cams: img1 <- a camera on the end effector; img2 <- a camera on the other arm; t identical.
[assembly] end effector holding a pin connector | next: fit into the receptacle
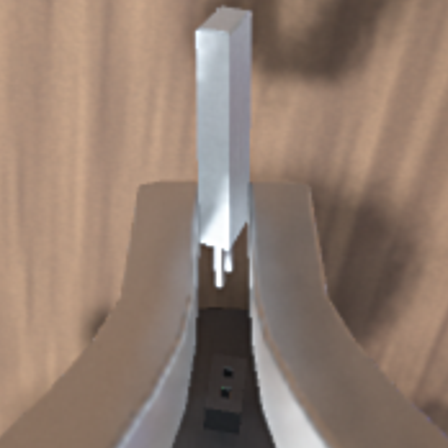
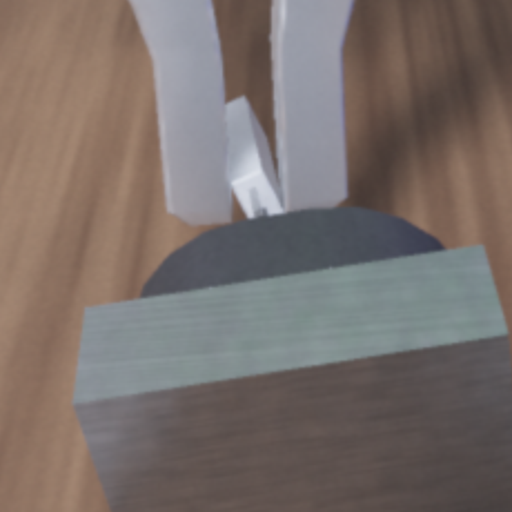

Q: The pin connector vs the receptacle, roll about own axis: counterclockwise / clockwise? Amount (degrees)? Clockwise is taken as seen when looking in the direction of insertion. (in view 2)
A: Clockwise, 15°
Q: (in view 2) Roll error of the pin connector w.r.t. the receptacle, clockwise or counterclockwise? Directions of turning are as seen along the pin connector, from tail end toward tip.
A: Clockwise
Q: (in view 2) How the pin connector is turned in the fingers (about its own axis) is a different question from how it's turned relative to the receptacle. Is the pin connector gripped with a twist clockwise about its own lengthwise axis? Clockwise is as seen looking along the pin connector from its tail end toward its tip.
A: Yes
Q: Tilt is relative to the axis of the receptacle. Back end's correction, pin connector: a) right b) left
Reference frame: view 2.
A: a
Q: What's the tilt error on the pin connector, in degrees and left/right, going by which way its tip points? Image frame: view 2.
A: 4° right
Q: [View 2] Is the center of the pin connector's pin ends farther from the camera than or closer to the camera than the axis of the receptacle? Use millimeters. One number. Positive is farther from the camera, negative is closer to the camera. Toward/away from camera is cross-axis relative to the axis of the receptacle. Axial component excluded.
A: 2
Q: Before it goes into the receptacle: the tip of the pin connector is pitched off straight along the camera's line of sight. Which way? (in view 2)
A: Toward the lens
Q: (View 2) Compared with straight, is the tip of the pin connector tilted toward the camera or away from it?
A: The tip is tilted 12° toward the camera.
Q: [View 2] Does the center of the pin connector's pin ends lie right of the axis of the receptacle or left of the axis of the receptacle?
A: Left
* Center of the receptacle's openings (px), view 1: (226, 382)
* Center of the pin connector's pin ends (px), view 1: (224, 276)
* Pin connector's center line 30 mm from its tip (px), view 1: (224, 34)
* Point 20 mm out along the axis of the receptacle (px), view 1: (238, 275)
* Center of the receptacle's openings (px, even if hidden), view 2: (284, 323)
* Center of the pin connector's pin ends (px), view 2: (263, 224)
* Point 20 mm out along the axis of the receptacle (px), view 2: (275, 196)
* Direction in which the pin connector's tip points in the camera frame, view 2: [0.16, 0.39, -0.91]
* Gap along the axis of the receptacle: 18 mm
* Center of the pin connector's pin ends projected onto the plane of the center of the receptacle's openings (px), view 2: (269, 339)
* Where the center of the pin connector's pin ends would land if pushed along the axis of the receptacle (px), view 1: (215, 368)
